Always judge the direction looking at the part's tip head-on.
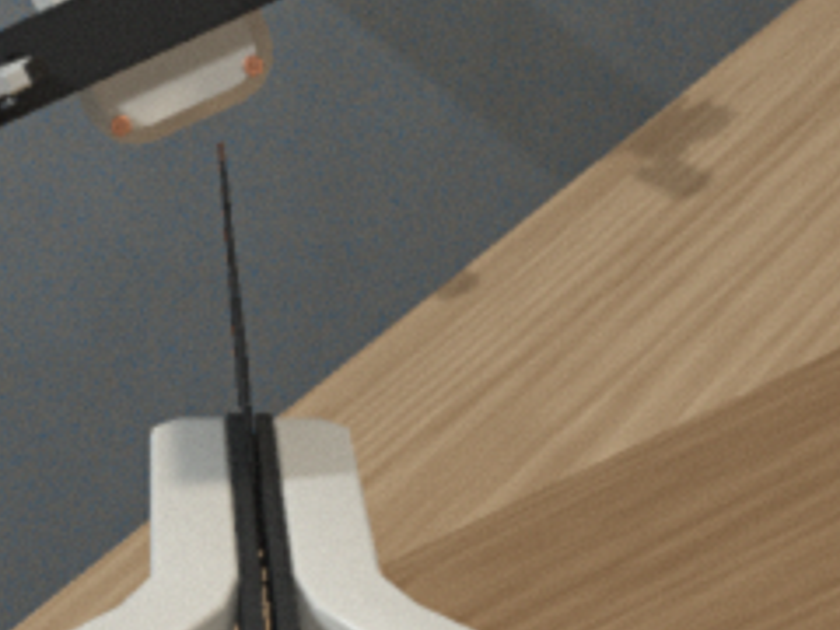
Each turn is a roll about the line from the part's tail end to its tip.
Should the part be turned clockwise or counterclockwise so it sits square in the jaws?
Counterclockwise

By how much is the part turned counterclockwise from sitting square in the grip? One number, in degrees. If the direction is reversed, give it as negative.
-5
